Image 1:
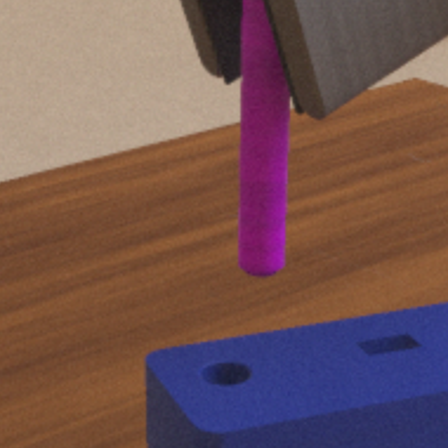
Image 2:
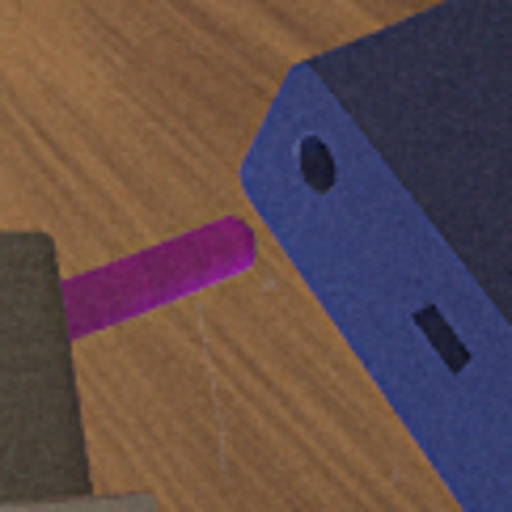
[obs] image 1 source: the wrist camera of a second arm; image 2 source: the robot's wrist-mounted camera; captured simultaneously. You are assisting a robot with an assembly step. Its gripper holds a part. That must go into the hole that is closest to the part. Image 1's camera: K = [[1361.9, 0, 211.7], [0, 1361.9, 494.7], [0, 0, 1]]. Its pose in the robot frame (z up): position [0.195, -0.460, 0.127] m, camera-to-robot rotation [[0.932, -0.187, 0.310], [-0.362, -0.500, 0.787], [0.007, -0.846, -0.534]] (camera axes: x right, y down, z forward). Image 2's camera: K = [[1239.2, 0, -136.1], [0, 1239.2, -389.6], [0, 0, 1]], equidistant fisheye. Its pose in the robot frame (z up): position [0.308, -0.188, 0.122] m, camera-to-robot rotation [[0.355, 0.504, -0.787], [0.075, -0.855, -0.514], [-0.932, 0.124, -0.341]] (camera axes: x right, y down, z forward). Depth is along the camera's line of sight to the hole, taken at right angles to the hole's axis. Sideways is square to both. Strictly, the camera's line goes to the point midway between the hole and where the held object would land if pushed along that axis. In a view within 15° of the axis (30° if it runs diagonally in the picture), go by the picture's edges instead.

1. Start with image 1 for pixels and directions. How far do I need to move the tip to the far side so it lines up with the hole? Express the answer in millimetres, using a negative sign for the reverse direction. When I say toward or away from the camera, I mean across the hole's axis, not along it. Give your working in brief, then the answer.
Image 1: tip at (260, 270), hole at (225, 372)
Image 2: tip at (245, 239), hole at (314, 164)
Let g be the gap along the axis, d the offset away from image 1's camera, and s the offset to the right in image 1
s ≈ 4.6 mm
In image 1 it looks 14.0 mm out along the axis: 0.89 g + 0.46 d - 0.01 s = 14.0
In image 2 it looks 9.8 mm out along the axis: 0.83 g - 0.55 d = 9.8
Solving: g = 14.0 mm, d = 3.4 mm
Answer: -3.4

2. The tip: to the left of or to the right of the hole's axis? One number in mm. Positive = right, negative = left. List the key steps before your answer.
Tip at (260, 270), hole at (225, 372)
Gap along the axis ≈ 14.0 mm
Pushed straight in, it lands at (258, 362)
Its miss has a component of 32.3 px right
Scale that way ≈ 7.05 px/mm
Offset = 32.3 / 7.05 = 4.6 mm
Answer: 4.6
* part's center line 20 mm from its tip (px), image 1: (264, 126)
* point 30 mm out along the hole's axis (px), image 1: (228, 165)
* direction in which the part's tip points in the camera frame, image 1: [-0.01, 0.85, 0.53]
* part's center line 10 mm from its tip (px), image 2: (166, 272)
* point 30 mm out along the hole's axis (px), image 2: (88, 256)
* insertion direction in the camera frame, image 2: [0.93, -0.12, 0.34]
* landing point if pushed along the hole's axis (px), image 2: (345, 193)
